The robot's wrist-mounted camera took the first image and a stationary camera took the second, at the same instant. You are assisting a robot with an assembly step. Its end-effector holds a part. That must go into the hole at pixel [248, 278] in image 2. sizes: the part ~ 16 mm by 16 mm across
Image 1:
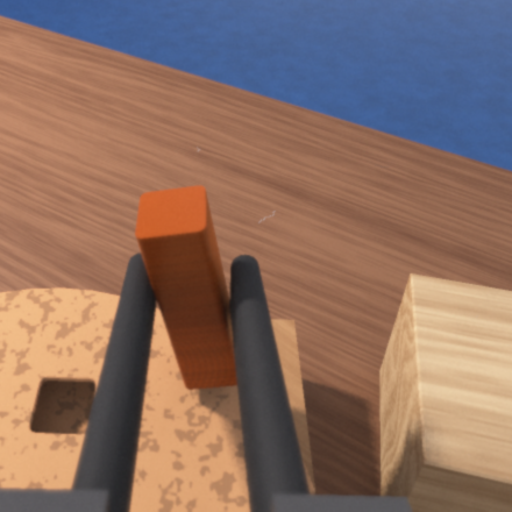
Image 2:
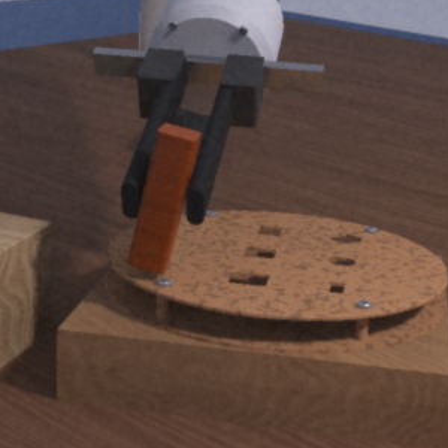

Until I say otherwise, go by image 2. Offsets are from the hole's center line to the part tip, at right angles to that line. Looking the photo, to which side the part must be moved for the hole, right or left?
Right
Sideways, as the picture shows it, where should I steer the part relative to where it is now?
Further right
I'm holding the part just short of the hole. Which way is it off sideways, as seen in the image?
Left.
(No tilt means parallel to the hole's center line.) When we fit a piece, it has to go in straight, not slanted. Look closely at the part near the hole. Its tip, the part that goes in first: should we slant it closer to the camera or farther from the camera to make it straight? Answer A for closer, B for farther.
A
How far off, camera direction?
4.2 mm too close to the camera.
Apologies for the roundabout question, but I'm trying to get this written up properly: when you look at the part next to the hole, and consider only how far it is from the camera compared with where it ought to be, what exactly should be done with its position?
Move it farther from the camera
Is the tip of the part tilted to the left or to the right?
The tip is tilted to the left.
